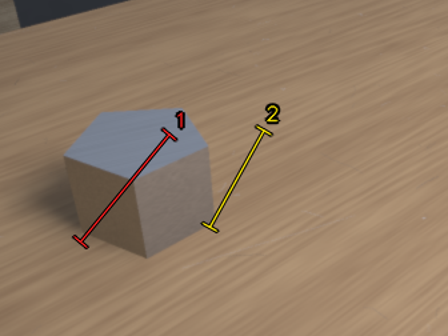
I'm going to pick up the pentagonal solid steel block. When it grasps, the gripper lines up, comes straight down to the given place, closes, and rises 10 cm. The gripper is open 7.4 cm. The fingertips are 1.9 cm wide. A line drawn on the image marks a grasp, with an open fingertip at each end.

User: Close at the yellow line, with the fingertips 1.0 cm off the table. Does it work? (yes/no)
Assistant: no
